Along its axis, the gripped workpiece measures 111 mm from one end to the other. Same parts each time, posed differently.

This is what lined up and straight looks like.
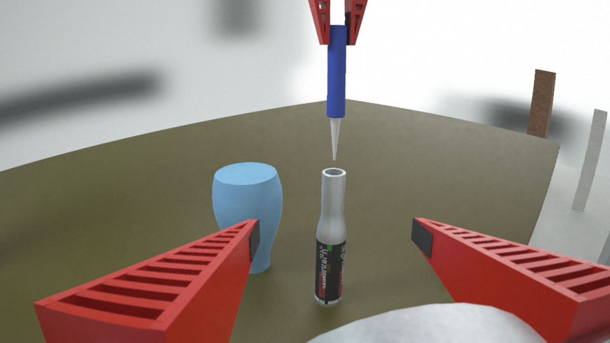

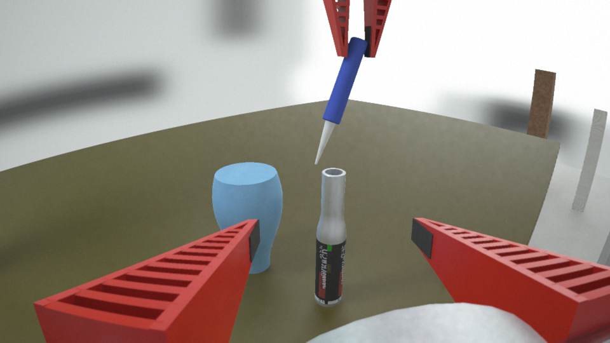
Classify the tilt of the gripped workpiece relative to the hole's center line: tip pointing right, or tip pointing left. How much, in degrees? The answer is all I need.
18° left
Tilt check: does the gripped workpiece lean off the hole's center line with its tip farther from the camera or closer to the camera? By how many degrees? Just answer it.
12° closer
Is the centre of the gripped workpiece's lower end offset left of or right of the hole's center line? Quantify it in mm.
15.5 mm left
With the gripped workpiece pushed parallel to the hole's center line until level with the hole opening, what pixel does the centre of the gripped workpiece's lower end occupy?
[315, 173]

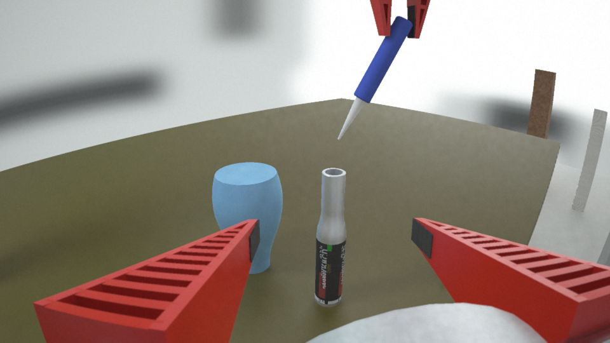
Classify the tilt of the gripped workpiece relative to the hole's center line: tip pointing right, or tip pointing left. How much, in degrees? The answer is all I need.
27° left
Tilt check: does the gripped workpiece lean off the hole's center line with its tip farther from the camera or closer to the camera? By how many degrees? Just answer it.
4° closer
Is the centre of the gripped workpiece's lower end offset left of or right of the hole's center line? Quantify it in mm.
2.9 mm right
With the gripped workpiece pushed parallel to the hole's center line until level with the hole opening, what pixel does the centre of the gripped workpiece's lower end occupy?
[337, 174]

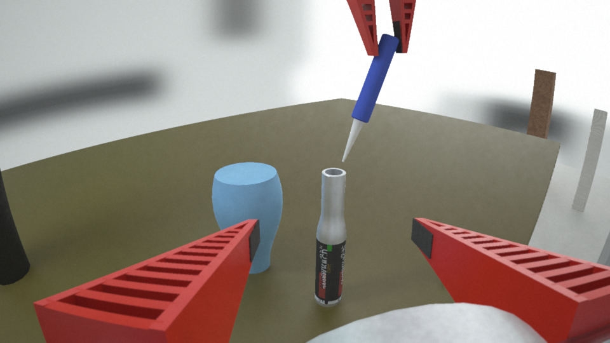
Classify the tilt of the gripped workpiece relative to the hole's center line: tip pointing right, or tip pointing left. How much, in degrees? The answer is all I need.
19° left
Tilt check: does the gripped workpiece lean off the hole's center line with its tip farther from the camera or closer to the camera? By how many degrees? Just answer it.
7° closer
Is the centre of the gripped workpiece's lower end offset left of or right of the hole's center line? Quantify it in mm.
7.3 mm right
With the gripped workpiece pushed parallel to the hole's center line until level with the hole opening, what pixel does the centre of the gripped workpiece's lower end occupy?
[342, 173]
